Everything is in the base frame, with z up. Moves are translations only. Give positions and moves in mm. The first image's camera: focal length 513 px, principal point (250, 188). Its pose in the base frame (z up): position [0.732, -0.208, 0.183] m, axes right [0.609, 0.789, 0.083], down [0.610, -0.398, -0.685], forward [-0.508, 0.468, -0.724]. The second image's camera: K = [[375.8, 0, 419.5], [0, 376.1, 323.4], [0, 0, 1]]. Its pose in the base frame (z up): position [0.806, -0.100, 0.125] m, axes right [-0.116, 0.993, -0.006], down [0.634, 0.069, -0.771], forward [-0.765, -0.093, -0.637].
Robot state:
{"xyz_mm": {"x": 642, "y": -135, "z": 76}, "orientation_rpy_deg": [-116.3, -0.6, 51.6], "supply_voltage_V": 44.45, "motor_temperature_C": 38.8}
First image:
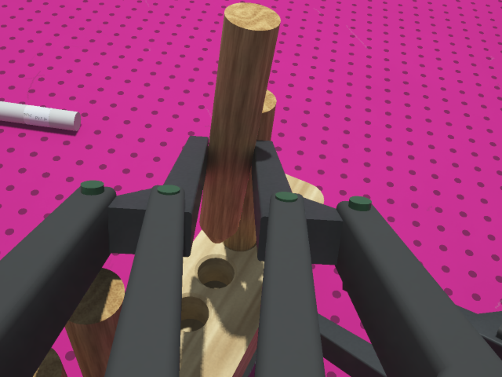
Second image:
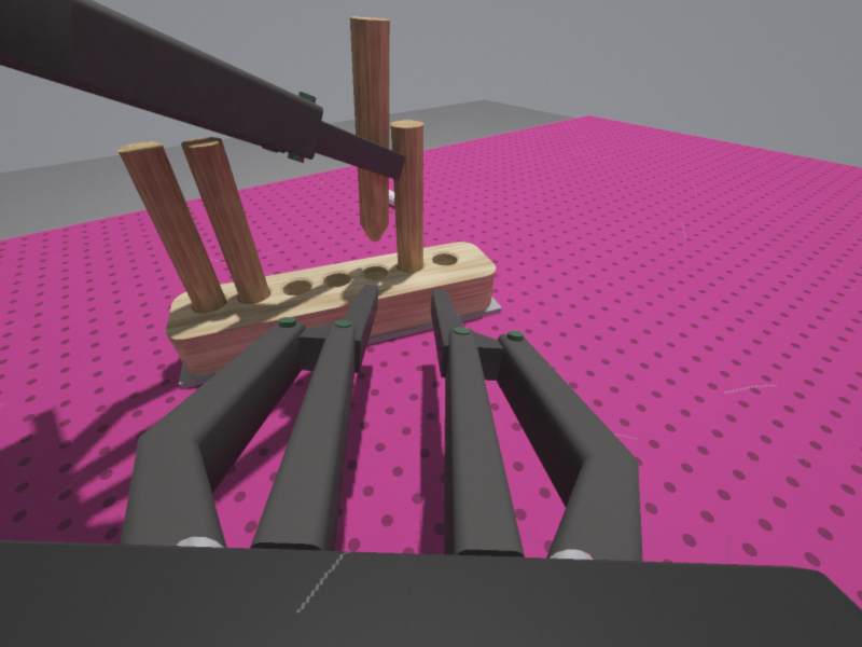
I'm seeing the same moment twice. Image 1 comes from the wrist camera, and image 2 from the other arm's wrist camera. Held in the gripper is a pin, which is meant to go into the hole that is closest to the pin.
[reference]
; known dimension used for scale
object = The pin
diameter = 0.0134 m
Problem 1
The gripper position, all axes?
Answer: {"x": 642, "y": -135, "z": 76}
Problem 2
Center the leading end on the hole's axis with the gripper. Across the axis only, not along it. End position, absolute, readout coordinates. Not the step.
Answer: {"x": 644, "y": -136, "z": 76}
